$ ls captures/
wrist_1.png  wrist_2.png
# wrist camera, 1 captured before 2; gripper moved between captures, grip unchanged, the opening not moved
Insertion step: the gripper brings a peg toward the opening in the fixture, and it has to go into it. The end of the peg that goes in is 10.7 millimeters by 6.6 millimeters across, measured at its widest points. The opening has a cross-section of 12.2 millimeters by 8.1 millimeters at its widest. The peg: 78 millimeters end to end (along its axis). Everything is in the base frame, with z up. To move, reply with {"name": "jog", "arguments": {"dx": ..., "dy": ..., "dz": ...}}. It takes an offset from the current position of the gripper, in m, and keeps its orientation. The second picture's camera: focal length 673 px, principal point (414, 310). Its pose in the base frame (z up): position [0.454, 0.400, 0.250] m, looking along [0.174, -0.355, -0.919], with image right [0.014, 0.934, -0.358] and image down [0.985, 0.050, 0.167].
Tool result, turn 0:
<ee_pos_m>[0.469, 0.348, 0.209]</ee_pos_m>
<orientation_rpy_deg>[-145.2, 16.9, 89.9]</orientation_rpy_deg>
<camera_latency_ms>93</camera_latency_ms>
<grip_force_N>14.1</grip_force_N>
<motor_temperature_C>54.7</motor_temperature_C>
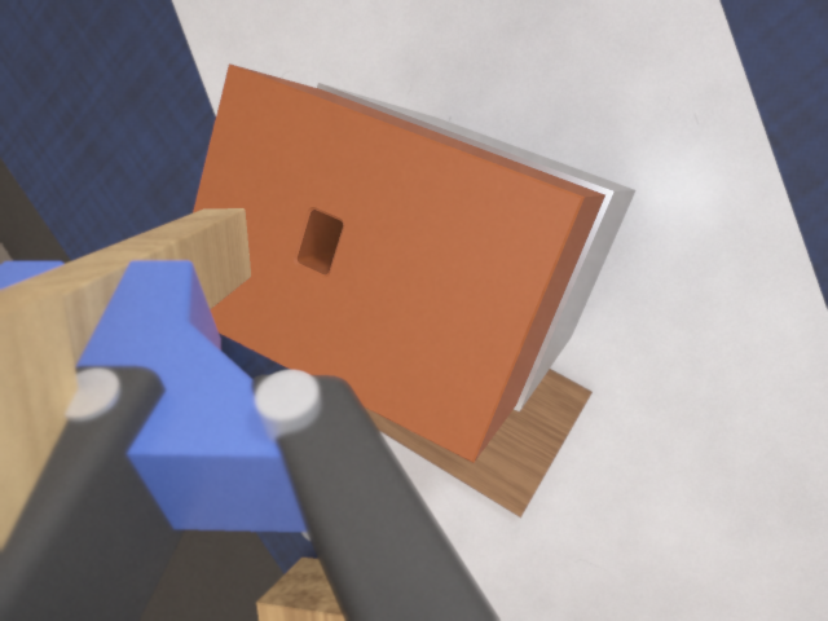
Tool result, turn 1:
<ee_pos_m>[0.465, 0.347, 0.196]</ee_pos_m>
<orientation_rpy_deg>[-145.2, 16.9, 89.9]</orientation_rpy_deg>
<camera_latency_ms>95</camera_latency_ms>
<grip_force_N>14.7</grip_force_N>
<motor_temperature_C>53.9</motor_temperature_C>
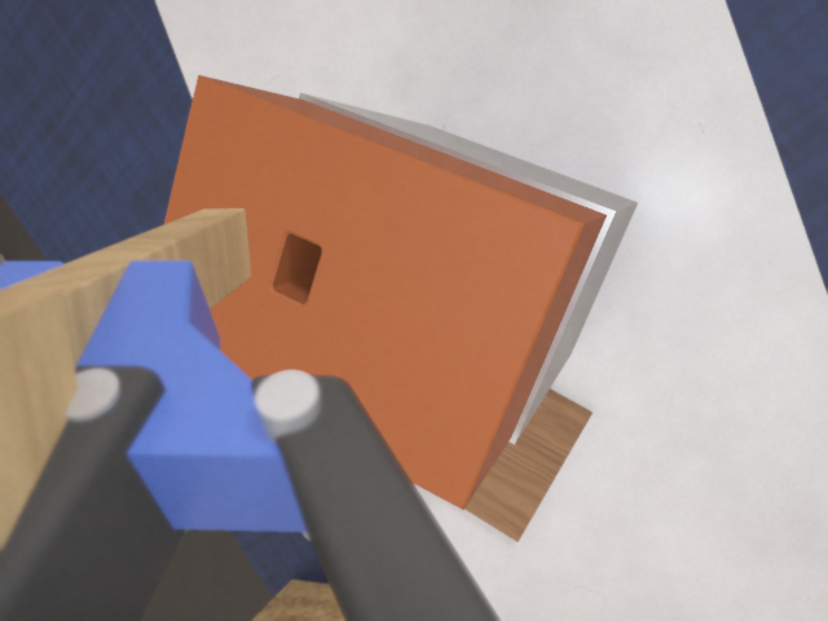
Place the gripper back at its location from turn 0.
{"name": "jog", "arguments": {"dx": 0.004, "dy": 0.001, "dz": 0.013}}
